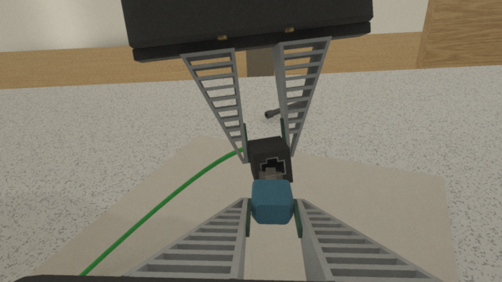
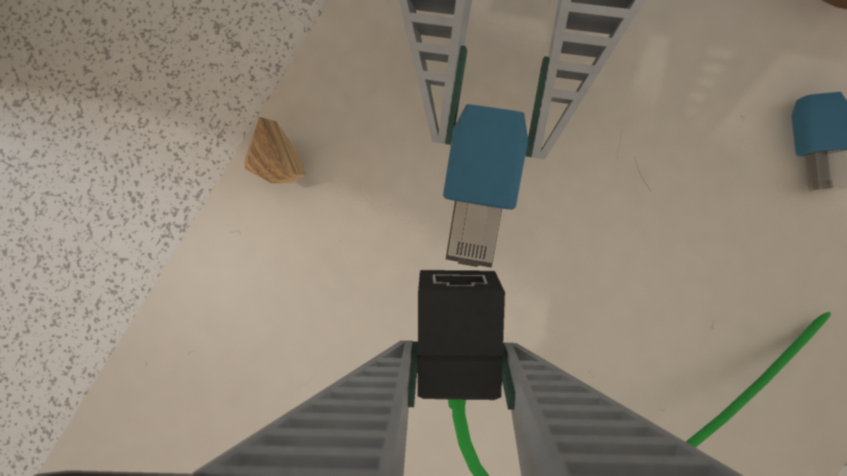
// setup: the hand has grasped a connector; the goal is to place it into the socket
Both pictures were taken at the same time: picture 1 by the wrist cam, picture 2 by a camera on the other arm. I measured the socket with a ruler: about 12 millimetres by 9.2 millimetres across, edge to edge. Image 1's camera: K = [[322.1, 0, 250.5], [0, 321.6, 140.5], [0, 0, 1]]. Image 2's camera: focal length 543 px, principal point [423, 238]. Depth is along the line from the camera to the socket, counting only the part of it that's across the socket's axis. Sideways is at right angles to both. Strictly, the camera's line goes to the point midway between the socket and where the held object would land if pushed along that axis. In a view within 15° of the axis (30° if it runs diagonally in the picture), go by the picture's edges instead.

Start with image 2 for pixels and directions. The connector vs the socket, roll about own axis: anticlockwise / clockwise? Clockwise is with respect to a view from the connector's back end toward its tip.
clockwise
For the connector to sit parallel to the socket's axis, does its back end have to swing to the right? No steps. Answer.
no
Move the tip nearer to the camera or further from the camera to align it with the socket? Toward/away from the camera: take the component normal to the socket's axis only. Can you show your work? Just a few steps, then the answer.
Image 2: tip at [469, 261], socket at [459, 279]
Image 1: tip at [270, 177], socket at [273, 168]
Let g be the gap along the axis, d the offset away from image 2's camera, and s the offset to the right in image 2
s ≈ 2.3 mm
In image 2 it looks 4.6 mm out along the axis: 0.97 g + 0.25 d = 4.6
In image 1 it looks 3.3 mm out along the axis: 0.39 g + 0.85 d - 0.35 s = 3.3
Solving: g = 4.0 mm, d = 3.0 mm
Final answer: nearer
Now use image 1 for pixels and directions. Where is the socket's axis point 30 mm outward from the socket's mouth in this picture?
[285, 192]
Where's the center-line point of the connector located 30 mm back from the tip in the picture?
[272, 205]
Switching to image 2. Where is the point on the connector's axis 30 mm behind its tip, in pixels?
[489, 141]
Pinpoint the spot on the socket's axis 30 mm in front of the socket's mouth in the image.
[462, 157]
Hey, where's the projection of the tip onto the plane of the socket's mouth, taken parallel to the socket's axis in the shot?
[468, 276]
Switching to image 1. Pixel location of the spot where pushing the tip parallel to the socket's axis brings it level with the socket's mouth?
[269, 174]
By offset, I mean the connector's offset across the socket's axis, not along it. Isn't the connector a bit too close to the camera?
No
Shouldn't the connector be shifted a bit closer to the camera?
Yes
